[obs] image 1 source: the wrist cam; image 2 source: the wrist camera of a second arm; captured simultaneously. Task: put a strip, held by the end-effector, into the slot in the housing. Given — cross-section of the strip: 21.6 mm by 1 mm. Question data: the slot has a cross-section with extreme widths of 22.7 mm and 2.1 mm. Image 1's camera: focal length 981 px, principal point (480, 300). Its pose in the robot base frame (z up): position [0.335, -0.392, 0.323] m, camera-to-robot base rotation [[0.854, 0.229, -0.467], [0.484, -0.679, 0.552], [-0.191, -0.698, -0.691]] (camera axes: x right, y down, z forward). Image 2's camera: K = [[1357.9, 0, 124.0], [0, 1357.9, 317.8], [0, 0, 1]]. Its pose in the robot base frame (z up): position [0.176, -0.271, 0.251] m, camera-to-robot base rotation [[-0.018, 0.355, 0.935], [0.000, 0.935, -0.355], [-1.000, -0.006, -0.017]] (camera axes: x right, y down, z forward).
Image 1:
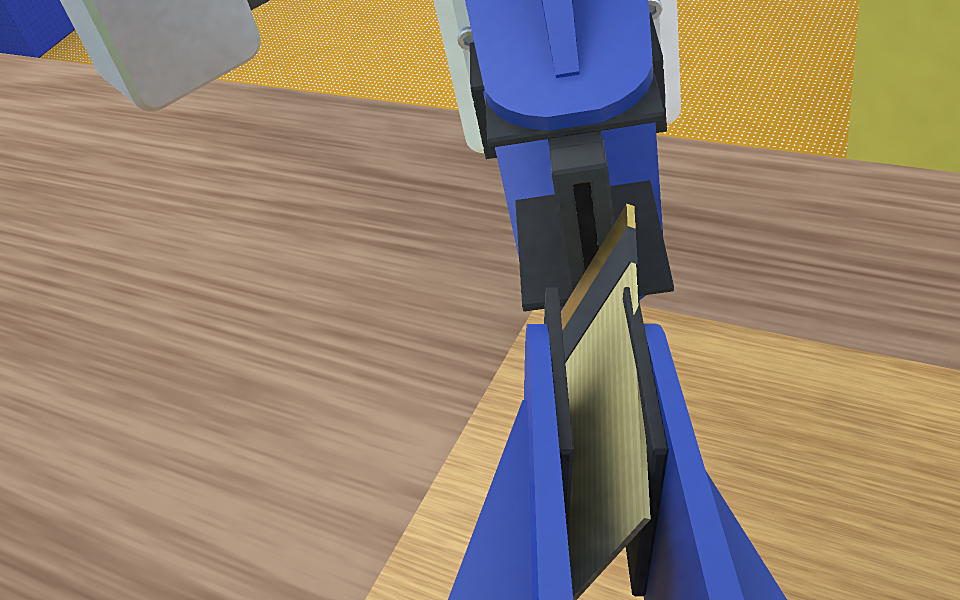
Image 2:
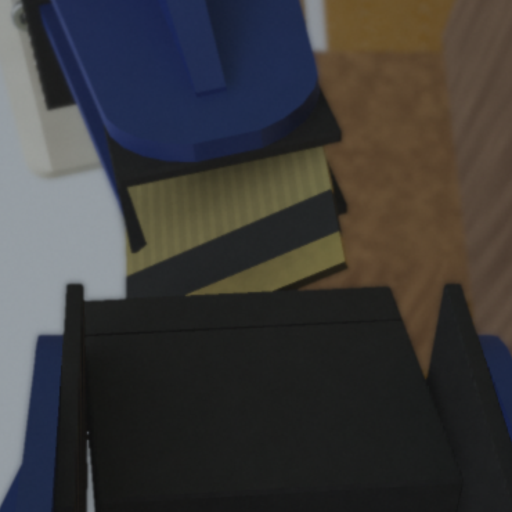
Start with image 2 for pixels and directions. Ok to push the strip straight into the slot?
No. Tilt the strip's rear end 5° left and 4° away from the camera, pivoting on its tip. Turn it 30° counterclockwise, as seen from its rear end. Then slide it straight in.

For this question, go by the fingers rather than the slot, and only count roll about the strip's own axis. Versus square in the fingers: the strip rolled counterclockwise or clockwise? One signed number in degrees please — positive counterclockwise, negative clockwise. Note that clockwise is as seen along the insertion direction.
-20
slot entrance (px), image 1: (591, 258)
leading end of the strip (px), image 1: (592, 266)
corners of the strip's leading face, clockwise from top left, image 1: (626, 203), (634, 206), (562, 322), (555, 320)
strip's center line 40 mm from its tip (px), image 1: (595, 551)
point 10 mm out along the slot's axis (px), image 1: (599, 311)
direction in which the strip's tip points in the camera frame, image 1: [0.07, -0.71, 0.70]
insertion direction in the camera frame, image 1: [0.00, -0.65, 0.76]
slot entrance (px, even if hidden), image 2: (234, 319)
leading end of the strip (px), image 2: (234, 310)
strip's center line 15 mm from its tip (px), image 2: (223, 203)
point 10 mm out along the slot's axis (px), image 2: (219, 252)
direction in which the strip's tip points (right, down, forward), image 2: [0.01, 0.69, -0.72]
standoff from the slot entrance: 1.3 mm
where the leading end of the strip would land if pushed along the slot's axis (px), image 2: (236, 319)
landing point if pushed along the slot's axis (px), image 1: (591, 260)
